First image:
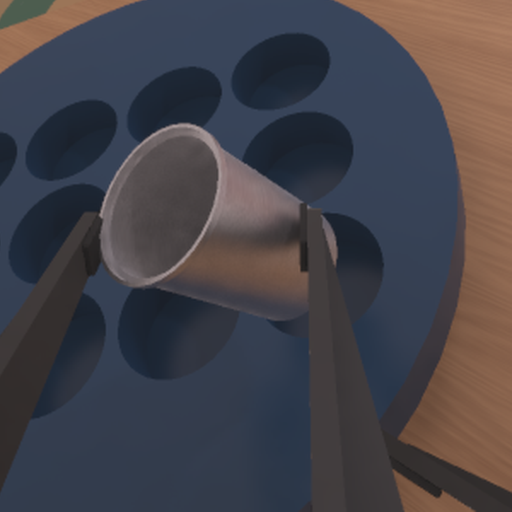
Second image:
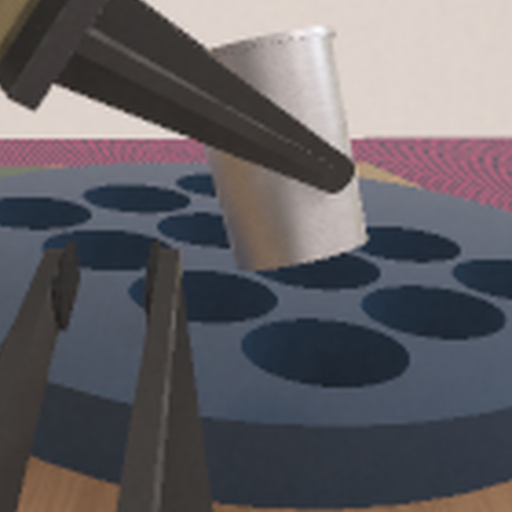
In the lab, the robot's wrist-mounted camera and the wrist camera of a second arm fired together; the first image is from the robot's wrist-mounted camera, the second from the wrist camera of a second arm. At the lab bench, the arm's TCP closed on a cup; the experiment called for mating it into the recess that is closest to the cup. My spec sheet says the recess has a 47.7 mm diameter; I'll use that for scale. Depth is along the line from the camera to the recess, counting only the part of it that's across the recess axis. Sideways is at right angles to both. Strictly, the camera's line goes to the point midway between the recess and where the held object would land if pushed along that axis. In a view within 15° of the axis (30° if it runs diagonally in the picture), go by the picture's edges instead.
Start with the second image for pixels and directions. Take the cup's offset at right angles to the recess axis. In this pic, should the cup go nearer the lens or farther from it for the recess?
Farther
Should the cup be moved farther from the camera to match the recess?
Yes
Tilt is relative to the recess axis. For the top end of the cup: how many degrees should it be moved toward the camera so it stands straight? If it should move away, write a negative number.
+9°
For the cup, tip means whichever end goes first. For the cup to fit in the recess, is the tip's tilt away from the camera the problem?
No
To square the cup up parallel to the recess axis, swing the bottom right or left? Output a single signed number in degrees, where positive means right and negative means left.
-18
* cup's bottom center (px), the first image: (288, 261)
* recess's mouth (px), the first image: (316, 271)
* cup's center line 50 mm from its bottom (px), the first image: (173, 209)
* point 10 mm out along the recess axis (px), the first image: (308, 258)
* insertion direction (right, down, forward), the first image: [0.28, 0.63, 0.72]
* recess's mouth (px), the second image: (326, 350)
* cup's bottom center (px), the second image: (301, 253)
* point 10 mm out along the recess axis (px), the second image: (329, 317)
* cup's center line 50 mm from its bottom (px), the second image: (260, 68)
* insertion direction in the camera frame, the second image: [-0.08, 0.98, 0.15]
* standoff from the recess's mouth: 30.1 mm
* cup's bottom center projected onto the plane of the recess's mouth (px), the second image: (291, 357)
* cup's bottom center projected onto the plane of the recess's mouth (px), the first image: (315, 303)
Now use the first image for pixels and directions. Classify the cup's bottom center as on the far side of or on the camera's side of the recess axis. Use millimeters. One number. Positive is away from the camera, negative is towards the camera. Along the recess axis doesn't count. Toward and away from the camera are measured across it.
-9.9
